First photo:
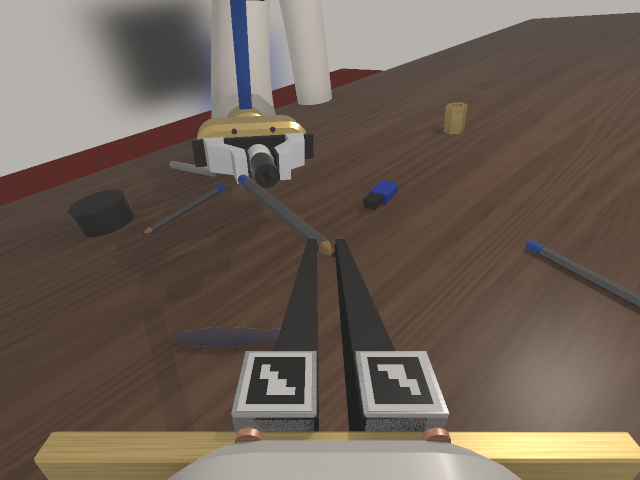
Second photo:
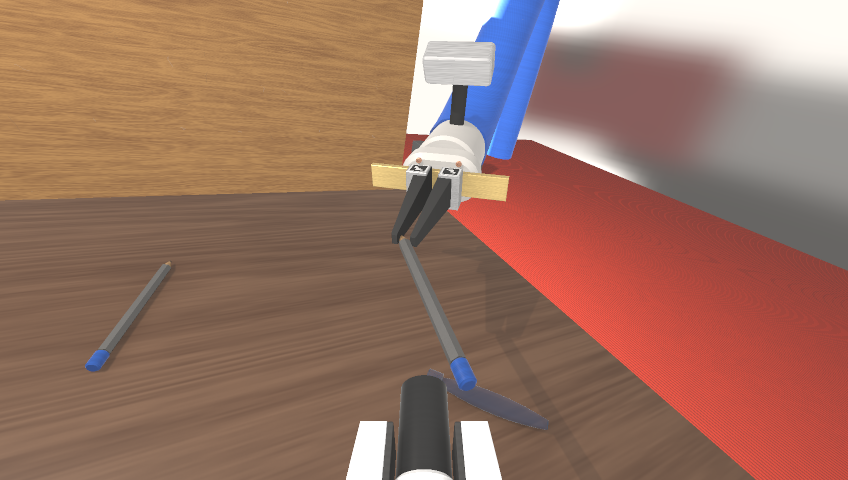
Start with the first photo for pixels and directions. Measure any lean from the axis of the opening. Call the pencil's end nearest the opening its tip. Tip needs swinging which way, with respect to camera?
Away from the camera.

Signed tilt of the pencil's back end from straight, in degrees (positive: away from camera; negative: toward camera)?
+4°

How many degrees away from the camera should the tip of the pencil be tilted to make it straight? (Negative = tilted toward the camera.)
4°

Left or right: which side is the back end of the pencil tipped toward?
Right

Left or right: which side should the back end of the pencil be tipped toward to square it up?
Left

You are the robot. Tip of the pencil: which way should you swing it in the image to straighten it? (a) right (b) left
a

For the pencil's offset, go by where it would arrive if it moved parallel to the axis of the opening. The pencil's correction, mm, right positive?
17.1 mm

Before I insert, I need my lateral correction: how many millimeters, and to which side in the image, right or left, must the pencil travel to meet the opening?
17.1 mm, right

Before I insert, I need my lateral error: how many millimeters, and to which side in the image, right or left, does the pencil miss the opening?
17.1 mm, left
